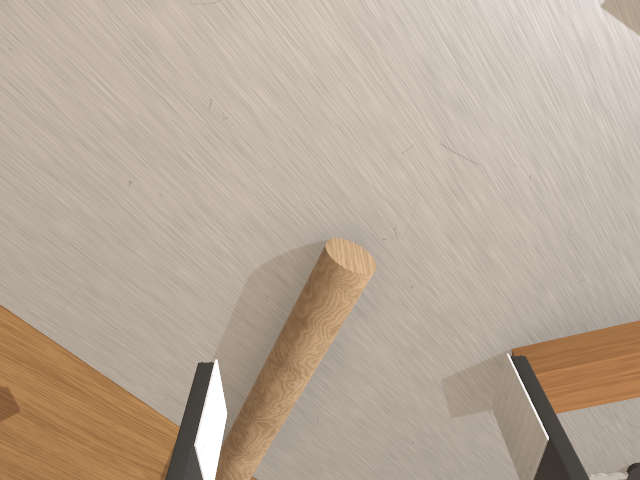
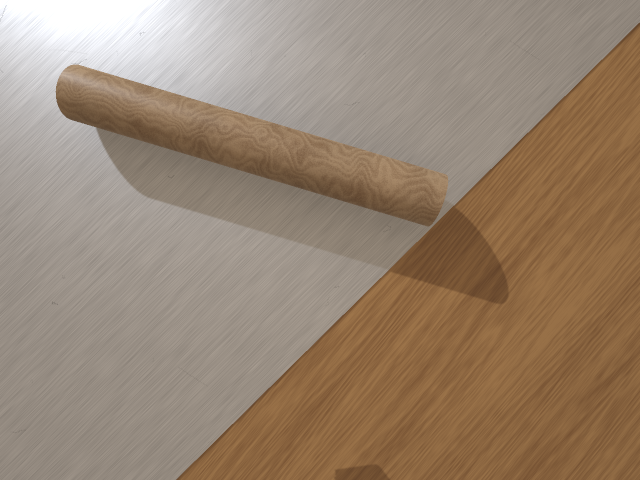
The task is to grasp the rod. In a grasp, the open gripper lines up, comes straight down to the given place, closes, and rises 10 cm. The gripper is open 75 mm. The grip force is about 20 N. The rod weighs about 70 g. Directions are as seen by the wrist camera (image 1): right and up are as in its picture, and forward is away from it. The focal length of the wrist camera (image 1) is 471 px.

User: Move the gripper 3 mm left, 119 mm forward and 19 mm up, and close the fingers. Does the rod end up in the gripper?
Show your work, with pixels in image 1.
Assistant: Open fingertips: [264, 279] and [406, 276]
Their height above the table: 8 mm
Way in: clear.
The fingers overlap it by 19 mm from their tips.
Width at the pads: 39 mm
Once gripped, the pads press on it head-on.
Weight: about 70 g
Center of mass: [281, 380], 77 mm horizontally from the middle of where it's gripped
The pads can hold that.
Answer: Yes.

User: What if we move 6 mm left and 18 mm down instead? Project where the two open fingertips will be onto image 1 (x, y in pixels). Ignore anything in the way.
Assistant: [201, 454] and [477, 448]

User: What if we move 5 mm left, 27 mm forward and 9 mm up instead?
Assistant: [223, 334] and [451, 329]

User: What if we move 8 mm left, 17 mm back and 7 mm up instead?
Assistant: [176, 379] and [493, 372]

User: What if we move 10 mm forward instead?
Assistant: [229, 377] and [486, 372]
